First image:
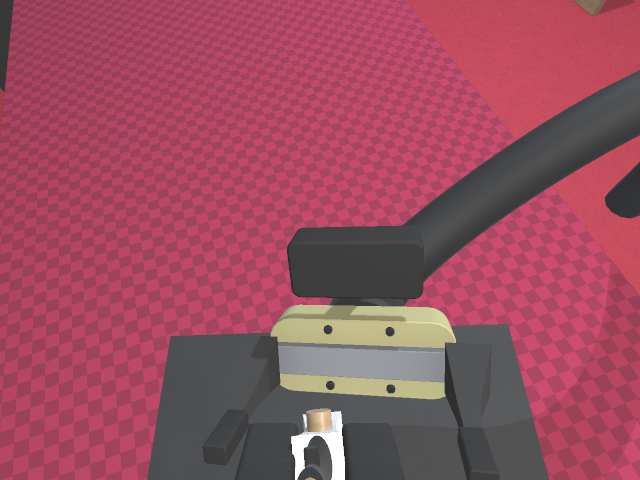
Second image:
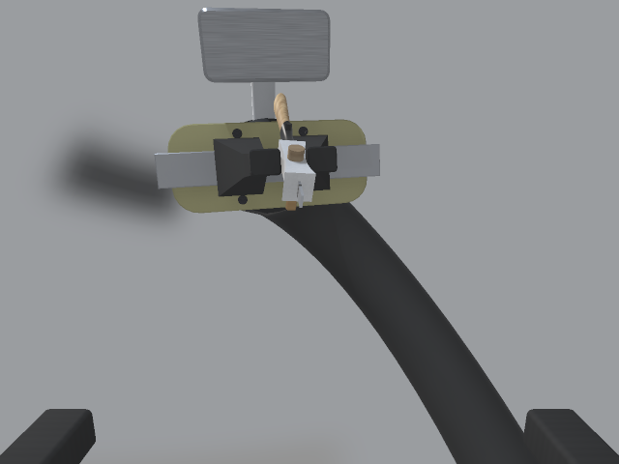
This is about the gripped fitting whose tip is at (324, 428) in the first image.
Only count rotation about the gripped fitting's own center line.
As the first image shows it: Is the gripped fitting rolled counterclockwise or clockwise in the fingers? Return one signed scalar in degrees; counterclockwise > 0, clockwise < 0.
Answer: 5

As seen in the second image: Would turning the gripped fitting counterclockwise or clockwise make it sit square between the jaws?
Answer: Counterclockwise
